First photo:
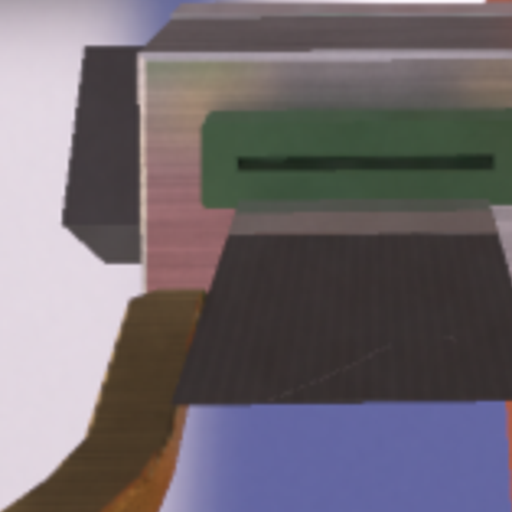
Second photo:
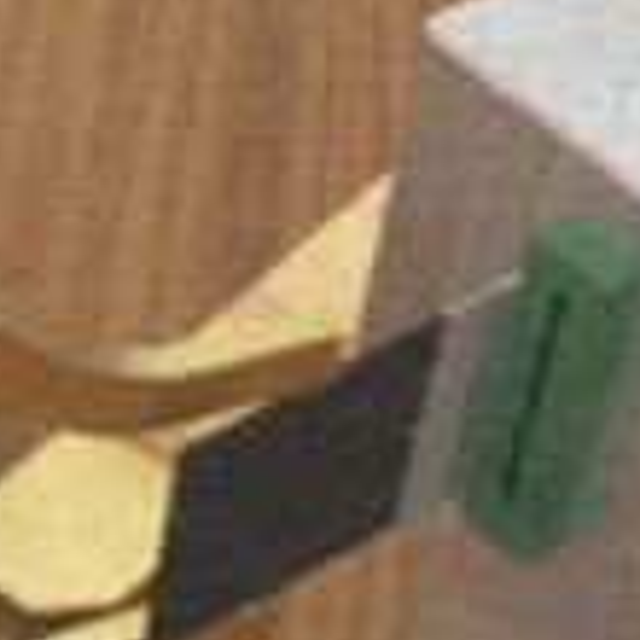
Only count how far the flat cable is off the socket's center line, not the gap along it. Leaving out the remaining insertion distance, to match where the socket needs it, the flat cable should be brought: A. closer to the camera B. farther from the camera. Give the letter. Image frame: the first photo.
A
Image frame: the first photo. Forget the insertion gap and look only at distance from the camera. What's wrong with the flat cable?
Too far from the camera.
